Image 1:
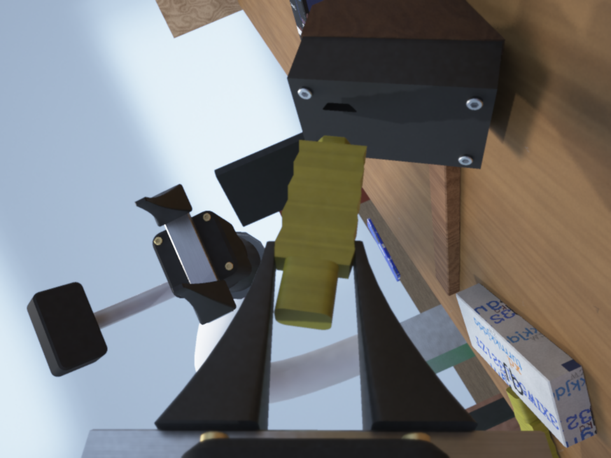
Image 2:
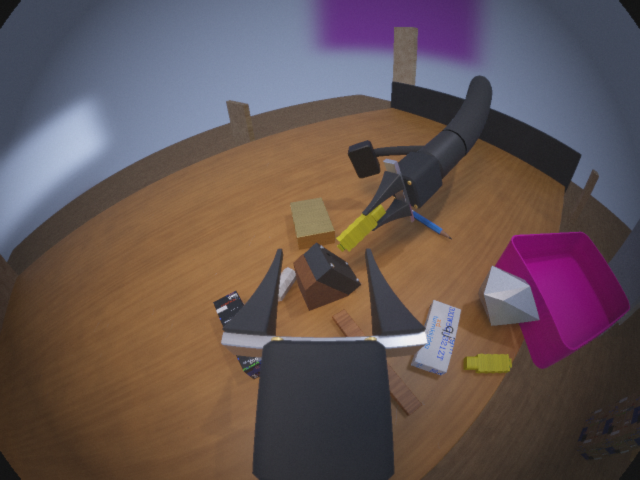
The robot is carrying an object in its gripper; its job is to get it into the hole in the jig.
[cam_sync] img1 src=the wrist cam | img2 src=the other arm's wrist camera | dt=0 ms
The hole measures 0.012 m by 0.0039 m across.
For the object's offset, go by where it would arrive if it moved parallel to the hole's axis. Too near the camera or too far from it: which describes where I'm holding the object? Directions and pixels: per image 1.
Too far from it.
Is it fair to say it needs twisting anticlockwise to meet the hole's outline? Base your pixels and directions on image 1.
Yes
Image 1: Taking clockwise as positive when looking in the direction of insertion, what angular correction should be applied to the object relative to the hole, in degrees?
-8°
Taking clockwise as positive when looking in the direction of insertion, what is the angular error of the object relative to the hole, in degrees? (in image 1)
8°
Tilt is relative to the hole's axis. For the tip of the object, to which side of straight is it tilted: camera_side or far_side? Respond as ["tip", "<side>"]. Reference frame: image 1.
["tip", "far_side"]
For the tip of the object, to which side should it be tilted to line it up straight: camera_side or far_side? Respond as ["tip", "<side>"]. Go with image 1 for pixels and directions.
["tip", "camera_side"]
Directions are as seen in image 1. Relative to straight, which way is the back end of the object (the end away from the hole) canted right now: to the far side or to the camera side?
Camera side
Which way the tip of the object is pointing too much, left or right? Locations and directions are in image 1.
It points too much to the left.
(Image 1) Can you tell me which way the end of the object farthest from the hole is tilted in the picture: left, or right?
Right
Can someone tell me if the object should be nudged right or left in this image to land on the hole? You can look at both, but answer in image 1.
It should be nudged left.
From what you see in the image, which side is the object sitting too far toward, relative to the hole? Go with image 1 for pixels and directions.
The right
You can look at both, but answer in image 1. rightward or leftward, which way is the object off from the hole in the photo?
rightward
